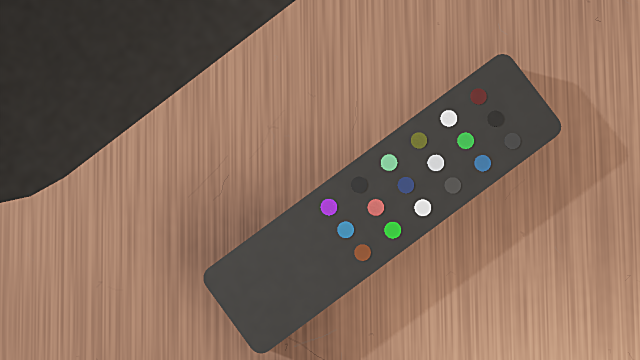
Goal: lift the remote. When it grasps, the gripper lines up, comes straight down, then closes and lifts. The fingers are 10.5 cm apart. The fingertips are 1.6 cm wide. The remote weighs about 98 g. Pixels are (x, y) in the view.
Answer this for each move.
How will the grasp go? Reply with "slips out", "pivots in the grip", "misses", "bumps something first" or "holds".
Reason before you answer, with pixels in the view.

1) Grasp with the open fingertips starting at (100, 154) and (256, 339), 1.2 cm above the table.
Way in: a finger hits the remote at (249, 346).
Answer: bumps something first
